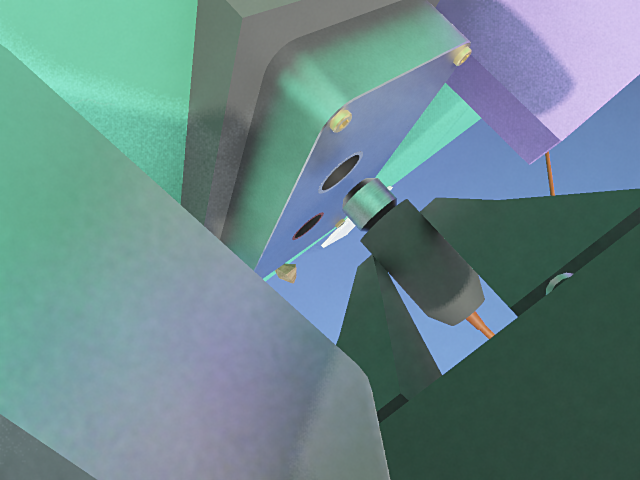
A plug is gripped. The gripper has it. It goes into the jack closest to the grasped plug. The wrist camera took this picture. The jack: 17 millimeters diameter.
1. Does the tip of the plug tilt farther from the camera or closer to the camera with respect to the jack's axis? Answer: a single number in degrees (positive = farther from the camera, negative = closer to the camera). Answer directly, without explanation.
0
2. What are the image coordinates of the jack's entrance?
(340, 172)
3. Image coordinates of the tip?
(355, 189)
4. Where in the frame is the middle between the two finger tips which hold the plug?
(400, 238)
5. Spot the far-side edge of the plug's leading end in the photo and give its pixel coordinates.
(357, 192)
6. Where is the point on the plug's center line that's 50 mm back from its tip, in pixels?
(460, 303)
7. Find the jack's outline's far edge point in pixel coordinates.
(344, 177)
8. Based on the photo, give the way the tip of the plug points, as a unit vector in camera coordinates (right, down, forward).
[-0.65, -0.74, 0.17]
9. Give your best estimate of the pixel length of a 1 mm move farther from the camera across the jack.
0.7
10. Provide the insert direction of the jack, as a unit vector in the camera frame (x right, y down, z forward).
[-0.65, -0.74, 0.16]
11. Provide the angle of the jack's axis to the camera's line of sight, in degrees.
76 degrees
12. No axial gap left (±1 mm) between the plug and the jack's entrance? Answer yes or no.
No
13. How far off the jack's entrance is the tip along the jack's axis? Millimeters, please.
7.8 mm
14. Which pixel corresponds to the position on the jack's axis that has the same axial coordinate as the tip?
(355, 189)
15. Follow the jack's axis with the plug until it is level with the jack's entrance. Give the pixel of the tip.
(340, 173)
